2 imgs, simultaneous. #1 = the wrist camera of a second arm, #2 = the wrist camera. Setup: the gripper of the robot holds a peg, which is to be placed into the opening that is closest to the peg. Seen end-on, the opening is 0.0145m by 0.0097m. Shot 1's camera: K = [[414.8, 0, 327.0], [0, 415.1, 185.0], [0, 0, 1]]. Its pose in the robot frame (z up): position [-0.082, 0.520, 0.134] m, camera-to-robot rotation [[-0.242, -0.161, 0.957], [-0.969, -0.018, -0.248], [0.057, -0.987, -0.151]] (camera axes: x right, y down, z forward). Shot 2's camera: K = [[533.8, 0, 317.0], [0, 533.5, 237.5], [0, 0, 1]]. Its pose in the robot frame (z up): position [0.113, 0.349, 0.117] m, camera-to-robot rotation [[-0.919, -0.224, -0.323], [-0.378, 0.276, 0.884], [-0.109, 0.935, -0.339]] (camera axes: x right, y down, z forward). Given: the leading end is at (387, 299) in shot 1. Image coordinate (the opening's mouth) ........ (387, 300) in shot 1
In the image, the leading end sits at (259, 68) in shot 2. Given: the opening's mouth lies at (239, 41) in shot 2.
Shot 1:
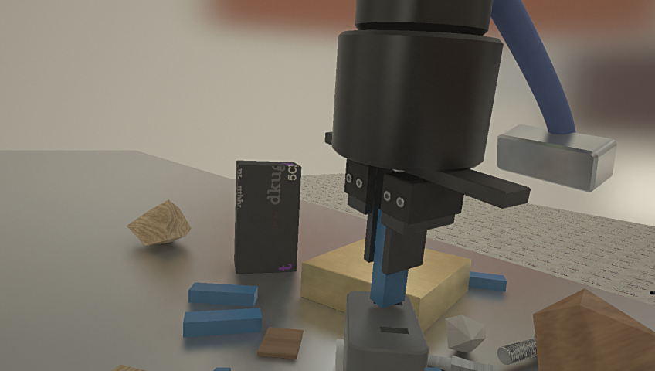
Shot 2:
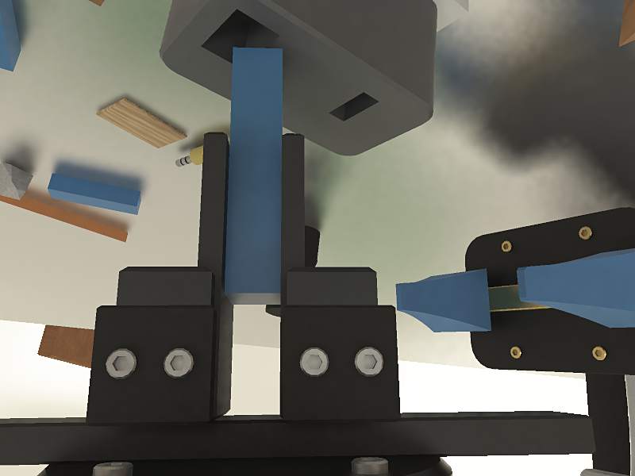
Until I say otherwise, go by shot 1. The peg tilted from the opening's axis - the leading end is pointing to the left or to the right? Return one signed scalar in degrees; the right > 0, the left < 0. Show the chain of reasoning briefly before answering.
Leading end at (387, 299)
10 mm back along its center line: (389, 281)
If it were straight, that would be at (388, 280)
The difference has a component of 0.5 px to the right
At about 2.09 px/mm, that's 0.5 / 2.09 = 0.2 mm
Its back end leans asin(0.2 / 10) = 1° that way, so its leading end points to the left
=> -1
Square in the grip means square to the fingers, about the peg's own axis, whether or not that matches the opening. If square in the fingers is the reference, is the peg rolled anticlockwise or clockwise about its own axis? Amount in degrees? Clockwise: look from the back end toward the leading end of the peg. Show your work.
Across its leading end, its midline runs from (375, 303) to (398, 296)
Square in the fingers, that would run from (375, 303) to (398, 296)
So it's rolled about 0°
=> 0 deg
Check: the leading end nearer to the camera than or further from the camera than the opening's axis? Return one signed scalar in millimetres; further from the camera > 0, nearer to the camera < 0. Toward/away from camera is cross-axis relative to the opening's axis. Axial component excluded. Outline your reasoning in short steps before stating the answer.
Shot 1: leading end at (387, 299), opening at (387, 300)
Shot 2: leading end at (259, 68), opening at (239, 41)
Let g be the gap along the axis, d the offset away from shot 1's camera, and s the offset to the right in shot 1
s ≈ -0.1 mm
In shot 1 it looks 0.3 mm out along the axis: 0.92 g + 0.4 d = 0.3
In shot 2 it looks 5.0 mm across the axis (right is positive): -0.85 d + 0.52 s = 5.0
Solving: g = 2.9 mm, d = -5.9 mm
=> -5.9
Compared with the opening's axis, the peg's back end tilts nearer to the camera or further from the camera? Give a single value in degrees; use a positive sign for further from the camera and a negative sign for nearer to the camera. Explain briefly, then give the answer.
If it were straight, the peg would be seen about 67° from end-on
It's seen about 58° from end-on
Its back end leans 67 - 58 = 9° nearer to the camera, so its leading end points further from the camera
=> -9
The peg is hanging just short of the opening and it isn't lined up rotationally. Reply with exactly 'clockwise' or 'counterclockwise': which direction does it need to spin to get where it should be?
clockwise
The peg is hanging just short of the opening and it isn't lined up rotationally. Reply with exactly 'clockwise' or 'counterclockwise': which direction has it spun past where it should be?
counterclockwise
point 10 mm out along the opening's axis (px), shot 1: (388, 281)
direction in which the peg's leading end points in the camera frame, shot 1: [-0.06, 0.95, 0.29]
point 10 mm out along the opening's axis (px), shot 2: (231, 83)
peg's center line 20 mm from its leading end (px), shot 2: (257, 160)
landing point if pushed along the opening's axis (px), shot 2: (261, 57)
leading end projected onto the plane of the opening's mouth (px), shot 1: (386, 305)
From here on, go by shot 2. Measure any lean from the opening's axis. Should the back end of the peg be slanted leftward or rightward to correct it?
It should be slanted leftward.
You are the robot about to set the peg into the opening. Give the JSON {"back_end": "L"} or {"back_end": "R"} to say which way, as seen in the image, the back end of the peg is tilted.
{"back_end": "R"}
